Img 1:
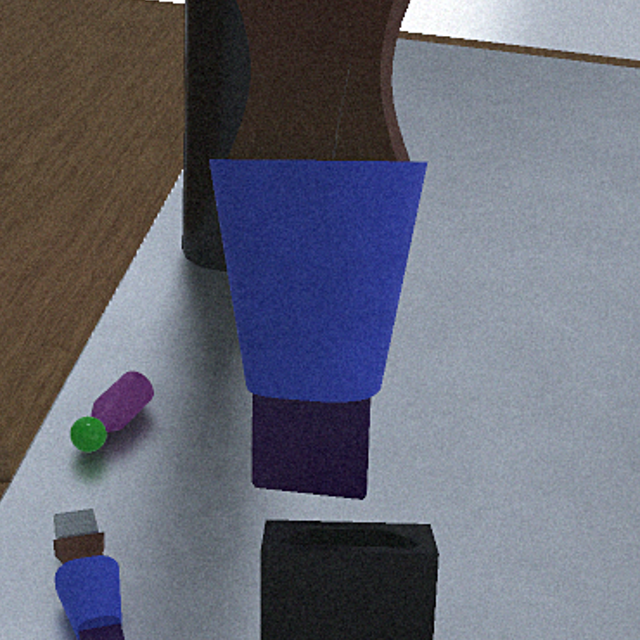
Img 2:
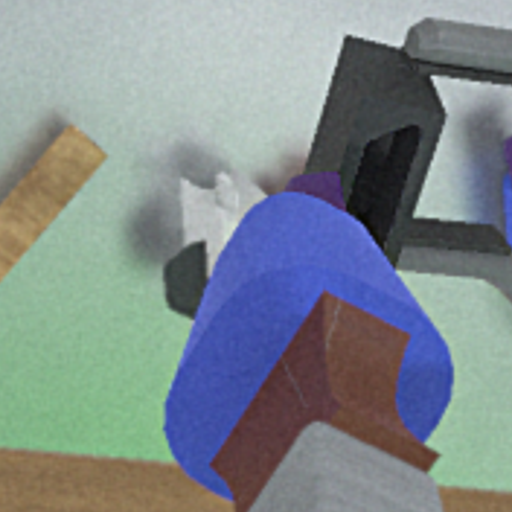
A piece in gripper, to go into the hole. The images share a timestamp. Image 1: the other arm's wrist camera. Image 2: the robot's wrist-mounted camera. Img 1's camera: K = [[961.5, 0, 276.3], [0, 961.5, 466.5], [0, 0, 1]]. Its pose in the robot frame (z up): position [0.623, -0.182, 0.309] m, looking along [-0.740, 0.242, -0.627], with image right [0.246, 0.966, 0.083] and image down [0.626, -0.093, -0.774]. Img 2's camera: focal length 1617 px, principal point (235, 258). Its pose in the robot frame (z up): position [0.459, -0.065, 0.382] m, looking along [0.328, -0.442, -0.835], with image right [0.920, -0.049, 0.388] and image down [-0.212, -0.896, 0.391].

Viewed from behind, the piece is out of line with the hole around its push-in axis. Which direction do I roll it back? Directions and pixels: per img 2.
Counterclockwise

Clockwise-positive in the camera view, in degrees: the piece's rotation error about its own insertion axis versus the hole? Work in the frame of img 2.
15°

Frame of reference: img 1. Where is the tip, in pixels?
(312, 488)

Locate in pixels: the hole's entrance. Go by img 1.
(348, 536)

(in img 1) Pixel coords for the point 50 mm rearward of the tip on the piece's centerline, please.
(321, 103)

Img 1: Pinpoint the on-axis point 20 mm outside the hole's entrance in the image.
(353, 385)

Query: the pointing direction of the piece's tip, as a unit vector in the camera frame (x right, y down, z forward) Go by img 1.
[-0.01, 0.95, 0.30]

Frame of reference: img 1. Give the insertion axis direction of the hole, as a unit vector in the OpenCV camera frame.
[-0.01, 0.95, 0.31]

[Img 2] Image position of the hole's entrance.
(377, 190)

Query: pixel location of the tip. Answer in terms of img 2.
(286, 217)

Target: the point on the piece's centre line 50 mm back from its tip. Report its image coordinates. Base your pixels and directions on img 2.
(312, 438)

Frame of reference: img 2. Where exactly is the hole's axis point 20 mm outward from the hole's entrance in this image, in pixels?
(396, 261)

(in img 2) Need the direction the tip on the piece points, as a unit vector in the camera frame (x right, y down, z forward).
[-0.02, -0.42, 0.91]

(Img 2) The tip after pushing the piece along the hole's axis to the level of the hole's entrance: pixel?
(285, 208)

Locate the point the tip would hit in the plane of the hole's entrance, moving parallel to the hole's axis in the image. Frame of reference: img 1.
(311, 508)
